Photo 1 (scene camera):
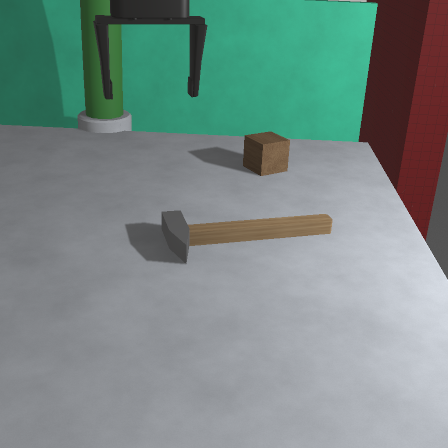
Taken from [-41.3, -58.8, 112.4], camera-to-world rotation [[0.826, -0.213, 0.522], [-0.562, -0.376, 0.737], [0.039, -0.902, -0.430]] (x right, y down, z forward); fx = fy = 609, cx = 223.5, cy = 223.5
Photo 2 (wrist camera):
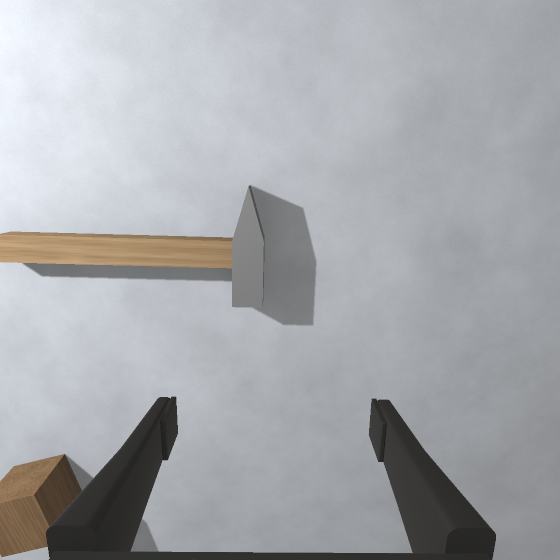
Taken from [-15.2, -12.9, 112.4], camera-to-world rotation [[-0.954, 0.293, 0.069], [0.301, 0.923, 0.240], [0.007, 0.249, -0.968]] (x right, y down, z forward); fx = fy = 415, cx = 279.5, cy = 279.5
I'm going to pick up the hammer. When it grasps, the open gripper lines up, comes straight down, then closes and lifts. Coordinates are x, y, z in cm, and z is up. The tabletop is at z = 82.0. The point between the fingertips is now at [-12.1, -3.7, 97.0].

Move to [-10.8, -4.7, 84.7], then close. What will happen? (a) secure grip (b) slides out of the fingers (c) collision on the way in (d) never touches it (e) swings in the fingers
d

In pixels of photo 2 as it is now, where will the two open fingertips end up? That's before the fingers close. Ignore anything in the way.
[195, 307] and [309, 309]

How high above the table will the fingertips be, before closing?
2.7 cm

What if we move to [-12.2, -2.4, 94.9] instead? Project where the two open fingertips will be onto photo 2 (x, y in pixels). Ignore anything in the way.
[200, 411] and [369, 413]

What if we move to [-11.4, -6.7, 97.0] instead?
[132, 356] and [333, 358]

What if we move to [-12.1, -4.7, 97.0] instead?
[168, 392] and [364, 394]

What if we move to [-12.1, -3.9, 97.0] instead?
[175, 409] and [368, 411]
